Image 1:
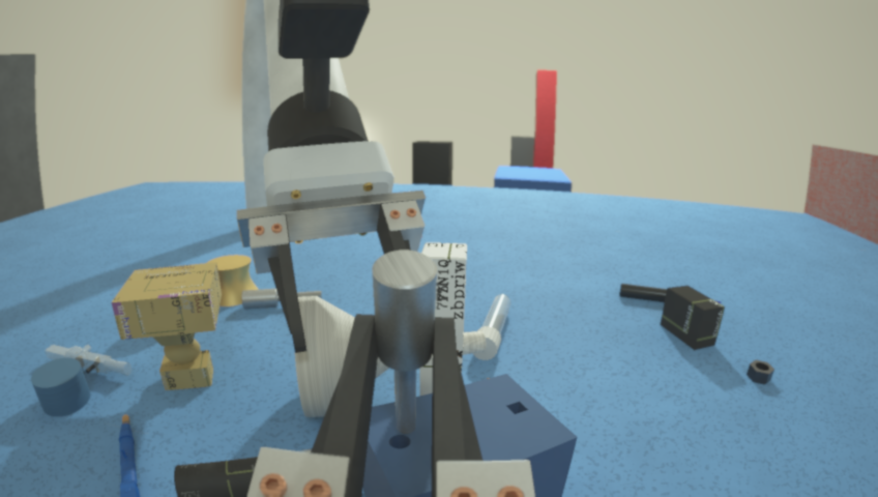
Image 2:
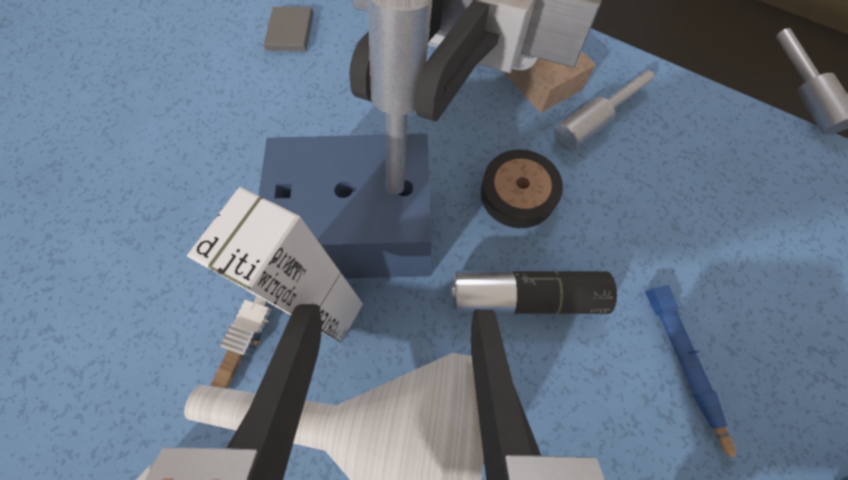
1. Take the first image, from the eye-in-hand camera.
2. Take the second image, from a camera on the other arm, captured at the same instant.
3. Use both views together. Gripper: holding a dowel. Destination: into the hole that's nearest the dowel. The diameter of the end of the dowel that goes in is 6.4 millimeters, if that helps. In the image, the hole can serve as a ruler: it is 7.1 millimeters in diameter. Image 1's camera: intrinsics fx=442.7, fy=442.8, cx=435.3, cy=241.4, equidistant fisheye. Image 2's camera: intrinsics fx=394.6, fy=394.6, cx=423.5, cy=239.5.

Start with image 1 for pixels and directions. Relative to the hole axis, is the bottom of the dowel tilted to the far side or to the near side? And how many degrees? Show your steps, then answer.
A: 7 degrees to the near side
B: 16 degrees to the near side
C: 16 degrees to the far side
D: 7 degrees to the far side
If it were straight, the dowel would be seen about 50° from end-on
It's seen about 34° from end-on
Its top leans 50 - 34 = 16° to the near side, so its bottom points to the far side
=> C
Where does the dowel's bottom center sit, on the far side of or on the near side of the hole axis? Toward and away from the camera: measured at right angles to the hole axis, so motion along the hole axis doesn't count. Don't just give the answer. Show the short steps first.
Image 1: bottom at [406, 425], hole at [399, 441]
Image 2: bottom at [395, 187], hole at [404, 188]
Let g be the gap along the axis, d the offset away from image 1's camera, and s the offset to the right in image 1
s ≈ 2.2 mm
In image 1 it looks 5.2 mm out along the axis: 0.75 g + 0.67 d - 0.01 s = 5.2
In image 2 it looks 0.5 mm out along the axis: 0.48 g - 0.8 d + 0.36 s = 0.5
Solving: g = 4.3 mm, d = 3.0 mm
=> Far side
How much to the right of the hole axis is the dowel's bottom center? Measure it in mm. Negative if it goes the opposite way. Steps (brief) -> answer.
Bottom at [406, 425], hole at [399, 441]
Gap along the axis ≈ 4.3 mm
Pushed straight in, it lands at [406, 435]
Its miss has a component of 6.7 px right
Scale that way ≈ 3.06 px/mm
Offset = 6.7 / 3.06 = 2.2 mm
=> 2.2
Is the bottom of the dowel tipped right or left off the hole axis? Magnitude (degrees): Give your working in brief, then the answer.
Bottom at [406, 425]
50 mm back along its center line: [404, 312]
If it were straight, that would be at [402, 283]
The difference has a component of 0.8 px right
At about 3.83 px/mm, that's 0.8 / 3.83 = 0.2 mm
Its top leans asin(0.2 / 50) = 0° that way
=> 0 degrees
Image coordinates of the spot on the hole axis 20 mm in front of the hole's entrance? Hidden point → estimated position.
[397, 392]
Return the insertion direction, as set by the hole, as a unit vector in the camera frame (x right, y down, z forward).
[-0.01, 0.96, 0.28]
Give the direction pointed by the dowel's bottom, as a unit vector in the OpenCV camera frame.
[-0.04, 0.84, 0.53]
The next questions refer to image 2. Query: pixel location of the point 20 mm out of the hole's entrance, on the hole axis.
[400, 158]
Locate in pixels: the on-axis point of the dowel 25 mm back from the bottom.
[396, 130]
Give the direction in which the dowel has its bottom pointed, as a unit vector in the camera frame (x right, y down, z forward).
[-0.08, 0.60, 0.80]
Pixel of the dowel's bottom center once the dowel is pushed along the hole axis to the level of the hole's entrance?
[395, 193]
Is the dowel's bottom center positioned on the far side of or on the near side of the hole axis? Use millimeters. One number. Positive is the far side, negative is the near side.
-1.7
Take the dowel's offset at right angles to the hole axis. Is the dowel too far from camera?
No
